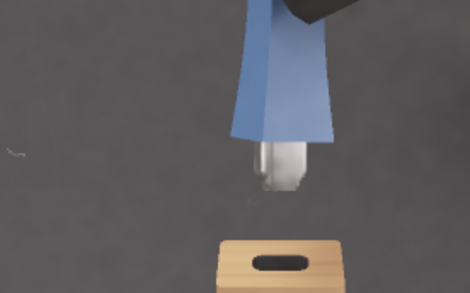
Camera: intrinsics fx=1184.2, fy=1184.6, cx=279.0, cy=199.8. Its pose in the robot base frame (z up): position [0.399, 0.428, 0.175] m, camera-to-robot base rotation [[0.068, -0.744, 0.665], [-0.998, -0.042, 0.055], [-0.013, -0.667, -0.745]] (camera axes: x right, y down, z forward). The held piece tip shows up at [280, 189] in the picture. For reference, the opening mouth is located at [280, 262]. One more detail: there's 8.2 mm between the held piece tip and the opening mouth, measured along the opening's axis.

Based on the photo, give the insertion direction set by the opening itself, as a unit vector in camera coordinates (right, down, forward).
[0.00, 0.92, 0.40]
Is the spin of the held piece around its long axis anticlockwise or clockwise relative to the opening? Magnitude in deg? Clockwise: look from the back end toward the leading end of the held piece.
anticlockwise, 26°
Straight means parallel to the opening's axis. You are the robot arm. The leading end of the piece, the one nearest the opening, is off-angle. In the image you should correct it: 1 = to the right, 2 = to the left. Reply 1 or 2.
1
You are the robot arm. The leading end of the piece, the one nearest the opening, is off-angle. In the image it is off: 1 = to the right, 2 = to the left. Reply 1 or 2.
2
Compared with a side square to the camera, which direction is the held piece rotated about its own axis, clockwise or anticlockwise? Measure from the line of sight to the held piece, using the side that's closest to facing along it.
anticlockwise
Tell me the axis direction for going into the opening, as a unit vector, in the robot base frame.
[-0.42, -0.02, -0.91]
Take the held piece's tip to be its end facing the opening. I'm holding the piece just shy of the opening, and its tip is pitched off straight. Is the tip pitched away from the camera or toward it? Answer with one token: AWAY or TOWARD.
TOWARD
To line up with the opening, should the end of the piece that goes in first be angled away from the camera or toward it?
away
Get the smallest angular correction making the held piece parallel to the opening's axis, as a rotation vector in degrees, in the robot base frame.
[-1, -16, 1]
